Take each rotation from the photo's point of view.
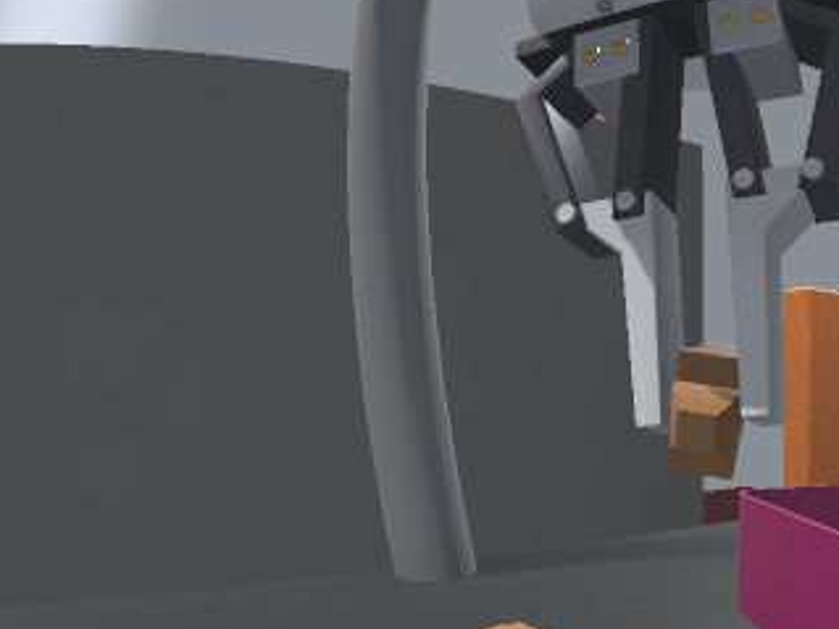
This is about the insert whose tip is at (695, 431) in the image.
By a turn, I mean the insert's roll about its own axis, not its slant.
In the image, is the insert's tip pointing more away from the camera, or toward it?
Toward

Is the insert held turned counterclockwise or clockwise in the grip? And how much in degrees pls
16° clockwise
